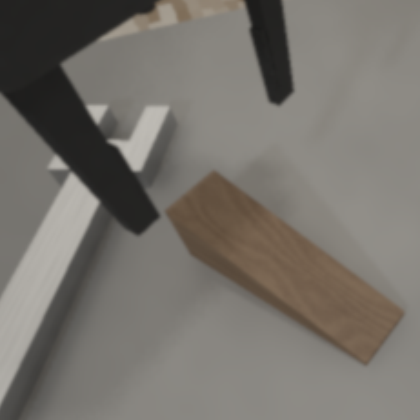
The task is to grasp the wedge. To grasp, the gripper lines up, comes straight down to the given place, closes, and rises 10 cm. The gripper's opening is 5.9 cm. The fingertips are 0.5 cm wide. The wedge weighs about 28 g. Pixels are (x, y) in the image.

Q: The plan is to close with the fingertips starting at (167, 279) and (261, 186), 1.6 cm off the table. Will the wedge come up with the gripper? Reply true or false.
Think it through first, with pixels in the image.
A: Way in: clear.
The fingers overlap it by 1.3 cm from their tips.
Width at the pads: 2.7 cm
Once gripped, the pads press on it head-on.
Weight: about 28 g
Center of mass: (264, 255), 2.3 cm horizontally from the middle of where it's gripped
The pads can hold that.
Answer: true
